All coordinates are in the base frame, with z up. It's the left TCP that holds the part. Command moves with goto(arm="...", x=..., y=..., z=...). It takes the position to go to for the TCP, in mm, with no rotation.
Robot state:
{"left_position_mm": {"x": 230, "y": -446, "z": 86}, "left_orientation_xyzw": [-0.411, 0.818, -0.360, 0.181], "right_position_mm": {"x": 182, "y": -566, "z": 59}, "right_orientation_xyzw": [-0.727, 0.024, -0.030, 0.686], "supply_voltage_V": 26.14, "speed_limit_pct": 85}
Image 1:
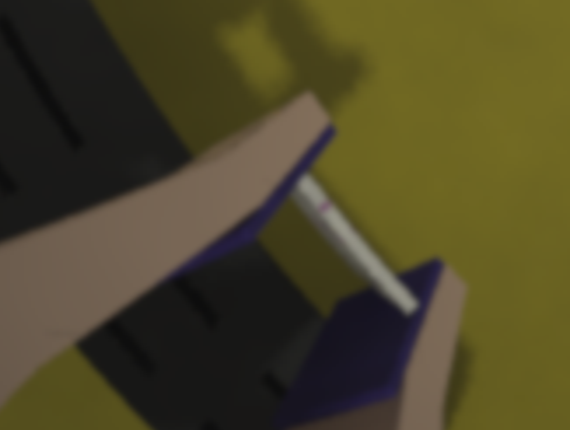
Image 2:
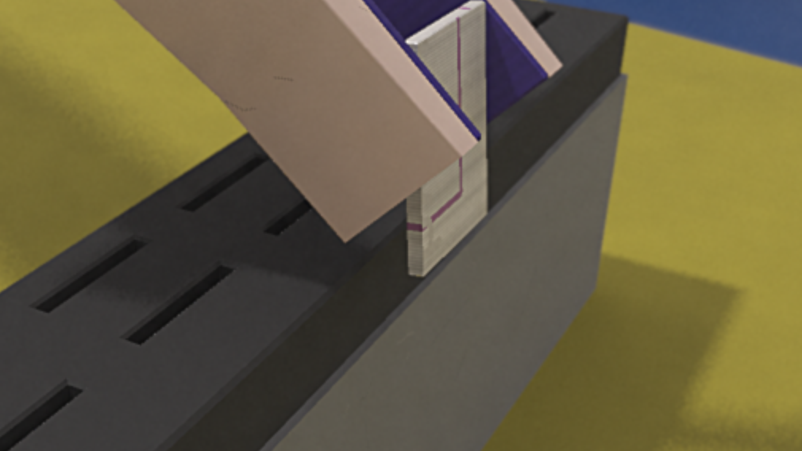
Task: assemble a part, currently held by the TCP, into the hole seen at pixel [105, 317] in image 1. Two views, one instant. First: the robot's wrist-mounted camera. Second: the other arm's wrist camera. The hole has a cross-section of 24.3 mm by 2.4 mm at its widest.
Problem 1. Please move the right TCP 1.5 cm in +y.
goto(arm="right", x=182, y=-551, z=59)
